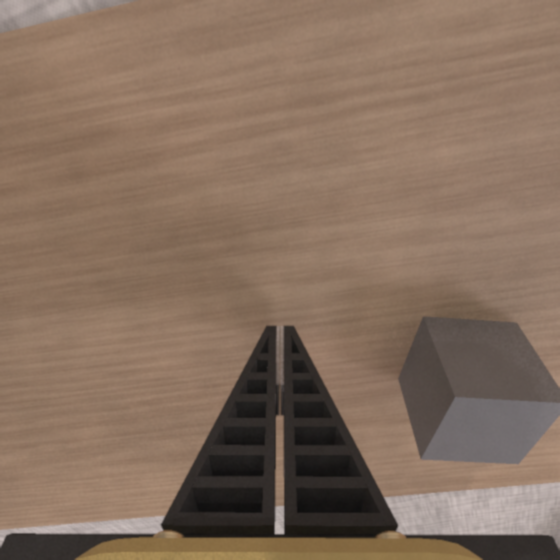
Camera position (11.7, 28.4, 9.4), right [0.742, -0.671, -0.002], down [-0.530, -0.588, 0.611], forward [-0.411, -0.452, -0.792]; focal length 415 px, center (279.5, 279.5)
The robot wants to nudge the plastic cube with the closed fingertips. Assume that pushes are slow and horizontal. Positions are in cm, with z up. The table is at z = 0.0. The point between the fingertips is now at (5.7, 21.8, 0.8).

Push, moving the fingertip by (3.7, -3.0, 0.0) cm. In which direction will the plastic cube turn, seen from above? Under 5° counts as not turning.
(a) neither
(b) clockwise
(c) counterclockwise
b

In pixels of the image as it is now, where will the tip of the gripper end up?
(445, 335)

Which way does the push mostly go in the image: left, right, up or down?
right
